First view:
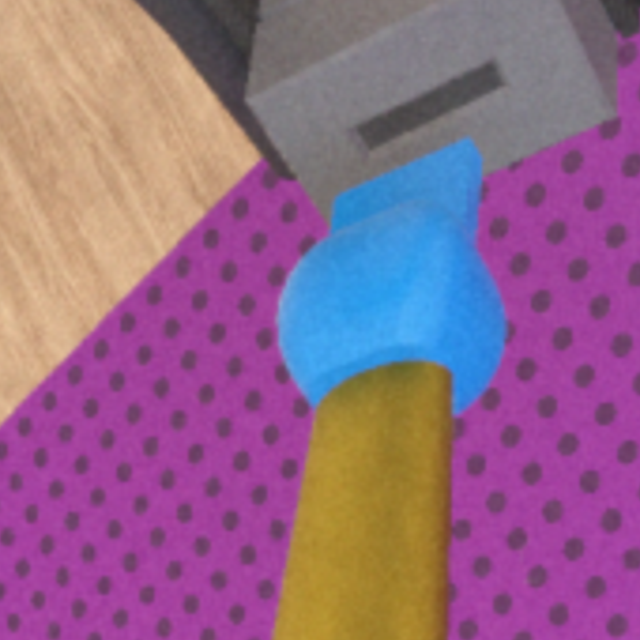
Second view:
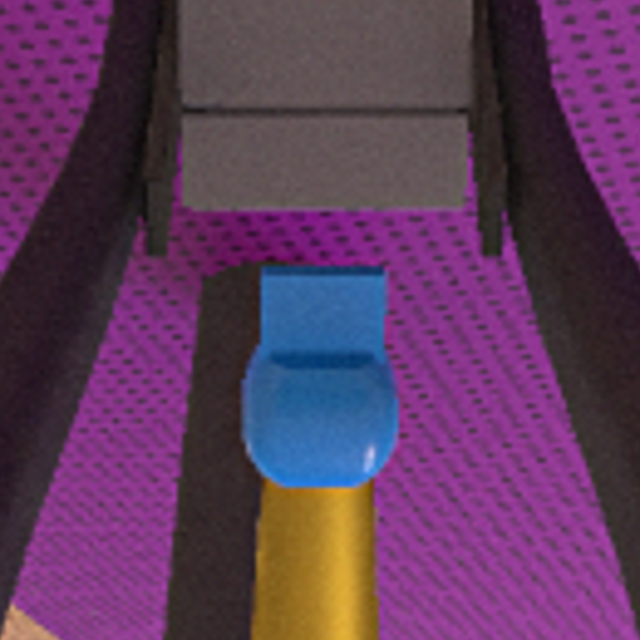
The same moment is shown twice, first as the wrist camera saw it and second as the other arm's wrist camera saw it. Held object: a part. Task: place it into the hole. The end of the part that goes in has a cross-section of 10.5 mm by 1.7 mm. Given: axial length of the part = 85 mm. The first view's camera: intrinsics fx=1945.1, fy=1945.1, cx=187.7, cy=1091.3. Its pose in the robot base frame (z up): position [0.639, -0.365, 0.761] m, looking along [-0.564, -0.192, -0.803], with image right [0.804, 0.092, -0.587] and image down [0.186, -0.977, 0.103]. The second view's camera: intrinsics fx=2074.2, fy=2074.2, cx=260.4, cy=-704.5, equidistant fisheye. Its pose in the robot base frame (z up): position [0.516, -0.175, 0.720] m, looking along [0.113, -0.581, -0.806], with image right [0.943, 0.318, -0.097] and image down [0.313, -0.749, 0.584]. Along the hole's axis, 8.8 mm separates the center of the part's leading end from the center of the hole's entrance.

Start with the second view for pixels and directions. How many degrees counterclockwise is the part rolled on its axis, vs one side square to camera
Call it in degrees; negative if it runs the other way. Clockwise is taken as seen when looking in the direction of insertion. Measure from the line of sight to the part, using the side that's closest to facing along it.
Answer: -1
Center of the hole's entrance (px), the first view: [428, 112]
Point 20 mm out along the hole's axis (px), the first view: [411, 310]
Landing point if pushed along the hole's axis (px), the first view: [416, 91]
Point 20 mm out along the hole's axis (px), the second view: [323, 365]
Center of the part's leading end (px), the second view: [323, 271]
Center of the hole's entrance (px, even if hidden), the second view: [324, 171]
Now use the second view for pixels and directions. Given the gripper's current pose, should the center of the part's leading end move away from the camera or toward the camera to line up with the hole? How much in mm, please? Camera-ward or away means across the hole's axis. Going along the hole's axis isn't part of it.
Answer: Away, 1.9 mm
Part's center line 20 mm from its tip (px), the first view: [384, 387]
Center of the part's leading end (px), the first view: [408, 175]
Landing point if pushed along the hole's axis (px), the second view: [324, 182]
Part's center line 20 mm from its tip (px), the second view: [319, 456]
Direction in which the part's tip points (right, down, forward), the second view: [0.01, -1.00, -0.08]
